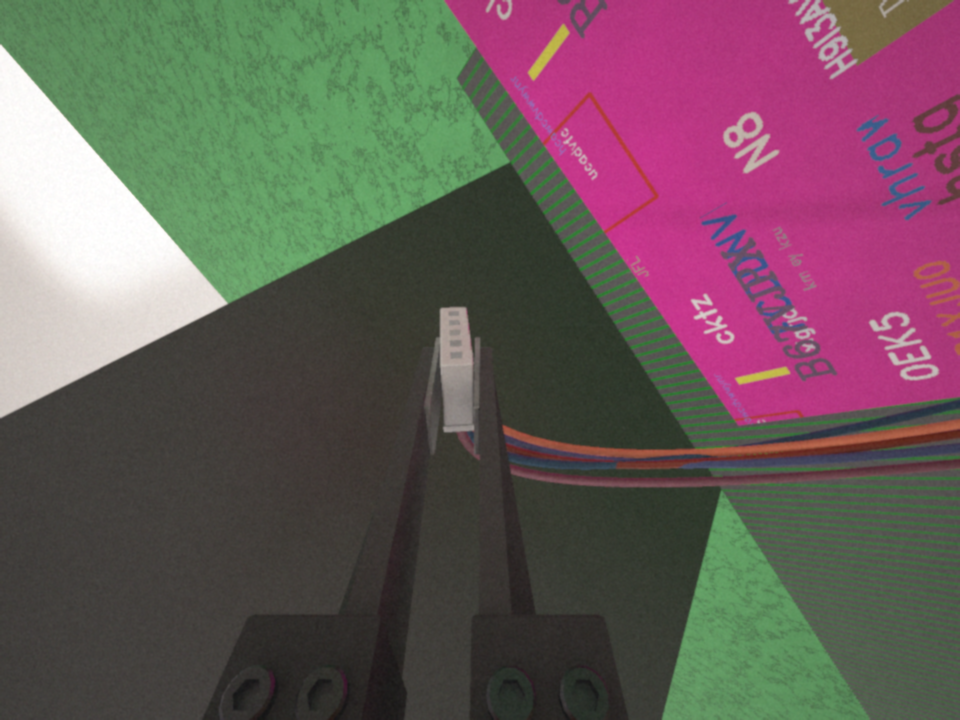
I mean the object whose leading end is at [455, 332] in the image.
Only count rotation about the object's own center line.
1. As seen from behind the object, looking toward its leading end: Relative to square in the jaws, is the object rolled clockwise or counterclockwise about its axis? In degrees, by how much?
clockwise, 5 degrees

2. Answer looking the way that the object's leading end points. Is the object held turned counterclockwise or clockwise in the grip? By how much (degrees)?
clockwise, 5 degrees
